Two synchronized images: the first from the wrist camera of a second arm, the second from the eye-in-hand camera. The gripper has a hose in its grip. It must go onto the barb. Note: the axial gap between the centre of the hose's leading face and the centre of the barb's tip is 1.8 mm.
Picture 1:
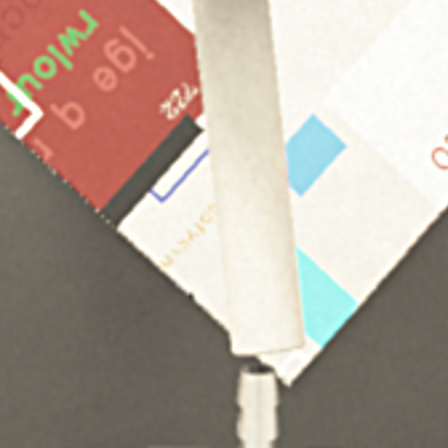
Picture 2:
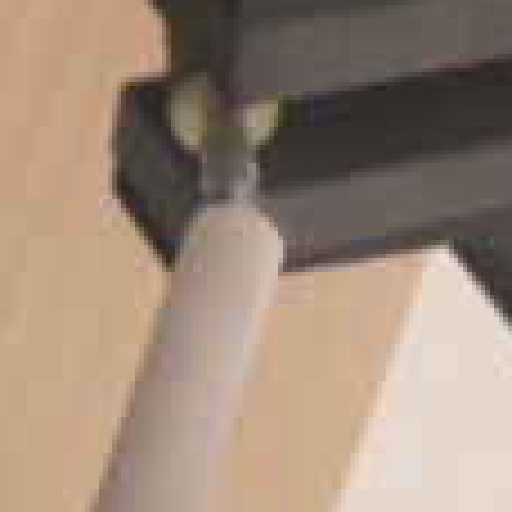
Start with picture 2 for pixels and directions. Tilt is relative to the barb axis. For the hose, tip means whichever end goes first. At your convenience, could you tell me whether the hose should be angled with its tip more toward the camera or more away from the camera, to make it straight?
Away

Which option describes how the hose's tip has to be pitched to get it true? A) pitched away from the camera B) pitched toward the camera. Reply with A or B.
A

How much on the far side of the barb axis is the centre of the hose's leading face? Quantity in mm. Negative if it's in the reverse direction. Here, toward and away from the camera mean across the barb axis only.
-1

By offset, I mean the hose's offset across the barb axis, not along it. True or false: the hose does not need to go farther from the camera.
False
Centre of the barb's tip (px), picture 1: (258, 369)
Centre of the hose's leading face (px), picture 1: (269, 351)
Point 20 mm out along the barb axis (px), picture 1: (258, 152)
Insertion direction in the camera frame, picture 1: [0.00, 0.88, 0.47]
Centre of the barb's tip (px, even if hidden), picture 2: (234, 235)
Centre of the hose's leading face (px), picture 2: (235, 239)
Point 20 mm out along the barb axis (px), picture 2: (252, 437)
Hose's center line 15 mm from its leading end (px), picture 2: (184, 398)
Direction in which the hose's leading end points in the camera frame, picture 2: [0.27, -0.81, 0.52]
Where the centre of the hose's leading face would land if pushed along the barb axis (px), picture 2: (234, 223)
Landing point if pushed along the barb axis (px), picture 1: (269, 368)
